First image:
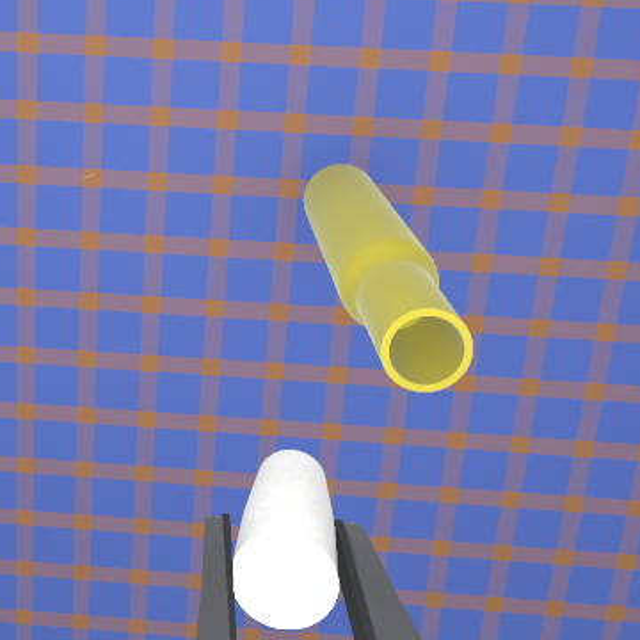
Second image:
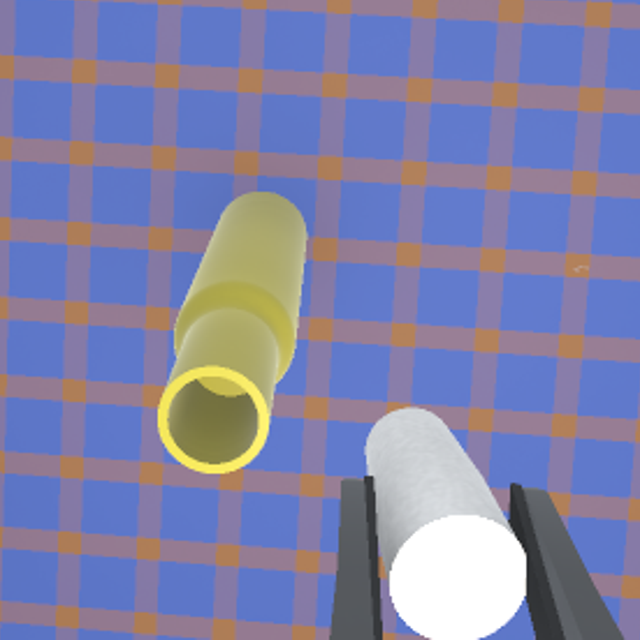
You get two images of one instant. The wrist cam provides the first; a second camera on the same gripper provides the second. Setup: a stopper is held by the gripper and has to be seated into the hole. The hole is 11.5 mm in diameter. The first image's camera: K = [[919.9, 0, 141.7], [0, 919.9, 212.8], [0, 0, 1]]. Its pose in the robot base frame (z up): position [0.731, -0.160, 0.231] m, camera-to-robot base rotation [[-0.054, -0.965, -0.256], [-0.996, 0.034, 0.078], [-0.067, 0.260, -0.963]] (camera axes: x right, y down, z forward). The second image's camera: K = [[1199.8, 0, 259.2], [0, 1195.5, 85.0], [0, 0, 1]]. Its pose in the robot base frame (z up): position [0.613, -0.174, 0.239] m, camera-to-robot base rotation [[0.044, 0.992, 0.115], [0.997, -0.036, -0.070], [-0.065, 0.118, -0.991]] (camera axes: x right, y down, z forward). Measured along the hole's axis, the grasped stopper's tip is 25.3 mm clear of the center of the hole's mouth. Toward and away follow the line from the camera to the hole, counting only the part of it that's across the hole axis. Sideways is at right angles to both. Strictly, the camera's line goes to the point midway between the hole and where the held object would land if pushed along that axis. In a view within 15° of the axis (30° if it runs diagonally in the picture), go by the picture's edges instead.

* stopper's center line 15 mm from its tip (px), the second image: (439,528)
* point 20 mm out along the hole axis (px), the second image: (193,493)
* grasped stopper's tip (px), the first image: (291,481)
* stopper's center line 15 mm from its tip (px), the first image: (286,542)
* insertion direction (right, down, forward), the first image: [0.07, -0.26, 0.96]
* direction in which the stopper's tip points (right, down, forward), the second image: [-0.06, -0.18, 0.98]
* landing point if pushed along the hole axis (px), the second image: (397,362)
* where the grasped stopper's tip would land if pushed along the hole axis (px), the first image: (277,395)

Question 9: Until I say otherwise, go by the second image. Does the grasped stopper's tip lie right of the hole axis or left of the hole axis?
right

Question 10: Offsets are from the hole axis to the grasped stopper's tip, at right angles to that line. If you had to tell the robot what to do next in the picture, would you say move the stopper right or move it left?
I'd say move it left.
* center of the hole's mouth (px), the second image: (213,420)

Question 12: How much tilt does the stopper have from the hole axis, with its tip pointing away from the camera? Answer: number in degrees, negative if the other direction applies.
-3.2

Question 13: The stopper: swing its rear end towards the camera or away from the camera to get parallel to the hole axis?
towards

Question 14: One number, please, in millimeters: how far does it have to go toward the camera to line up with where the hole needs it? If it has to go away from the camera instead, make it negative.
-9.6 mm

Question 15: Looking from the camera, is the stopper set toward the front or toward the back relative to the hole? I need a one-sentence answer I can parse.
It is set toward the front.
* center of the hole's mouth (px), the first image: (426,350)
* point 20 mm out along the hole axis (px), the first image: (461,410)
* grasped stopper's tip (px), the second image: (408,448)
